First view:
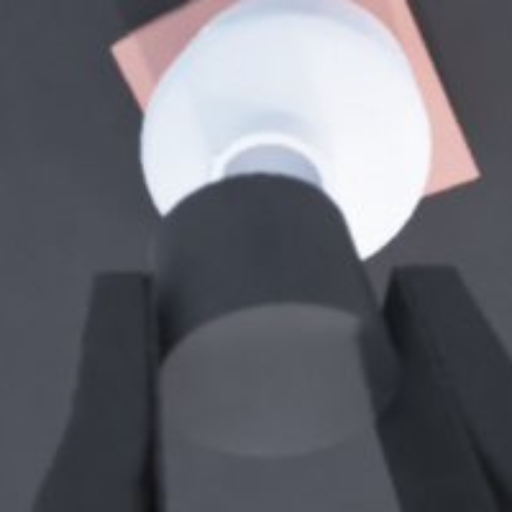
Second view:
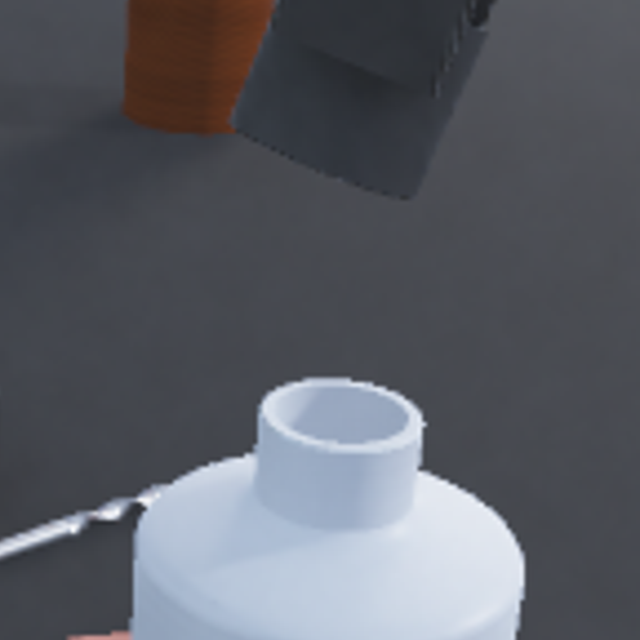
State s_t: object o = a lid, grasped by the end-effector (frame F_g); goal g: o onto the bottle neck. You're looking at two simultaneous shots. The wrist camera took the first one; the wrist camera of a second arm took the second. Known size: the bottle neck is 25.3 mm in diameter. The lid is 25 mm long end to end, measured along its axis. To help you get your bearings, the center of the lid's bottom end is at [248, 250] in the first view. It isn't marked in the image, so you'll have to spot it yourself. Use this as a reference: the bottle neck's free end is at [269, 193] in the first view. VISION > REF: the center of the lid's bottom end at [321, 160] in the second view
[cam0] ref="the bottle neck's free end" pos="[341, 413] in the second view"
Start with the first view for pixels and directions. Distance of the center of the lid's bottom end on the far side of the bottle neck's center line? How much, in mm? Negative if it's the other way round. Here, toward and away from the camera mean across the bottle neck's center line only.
-6.2

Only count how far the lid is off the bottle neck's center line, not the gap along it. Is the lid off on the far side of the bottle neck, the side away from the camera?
No

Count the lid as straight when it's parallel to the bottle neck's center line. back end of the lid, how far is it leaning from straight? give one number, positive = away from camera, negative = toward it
+14.4°

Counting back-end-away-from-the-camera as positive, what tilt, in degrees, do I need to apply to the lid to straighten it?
-14.4 degrees

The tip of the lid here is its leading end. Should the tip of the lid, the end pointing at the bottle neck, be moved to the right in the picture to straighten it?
Yes
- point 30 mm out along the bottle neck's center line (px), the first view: [255, 260]
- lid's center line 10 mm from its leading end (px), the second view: [349, 95]
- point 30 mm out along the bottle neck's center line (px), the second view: [359, 229]
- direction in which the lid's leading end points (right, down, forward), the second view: [-0.36, 0.89, 0.29]
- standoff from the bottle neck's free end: 39.9 mm
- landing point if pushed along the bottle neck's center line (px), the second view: [300, 407]
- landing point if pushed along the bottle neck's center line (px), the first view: [269, 162]

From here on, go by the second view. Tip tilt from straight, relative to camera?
11.7° toward the camera.

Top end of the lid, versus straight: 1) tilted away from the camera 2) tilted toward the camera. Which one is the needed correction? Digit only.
2
